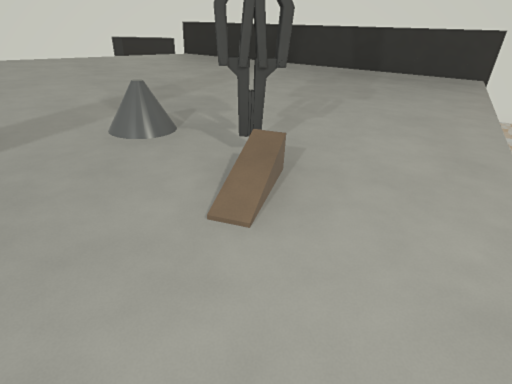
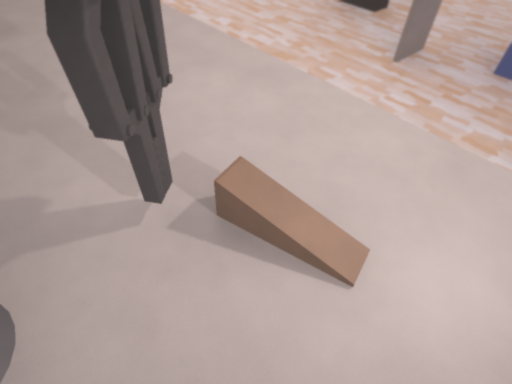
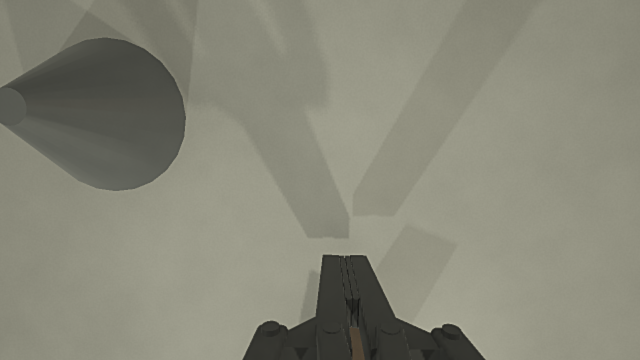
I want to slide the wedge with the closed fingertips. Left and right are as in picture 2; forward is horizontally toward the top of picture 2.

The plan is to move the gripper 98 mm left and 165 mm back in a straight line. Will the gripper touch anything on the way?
Yes.
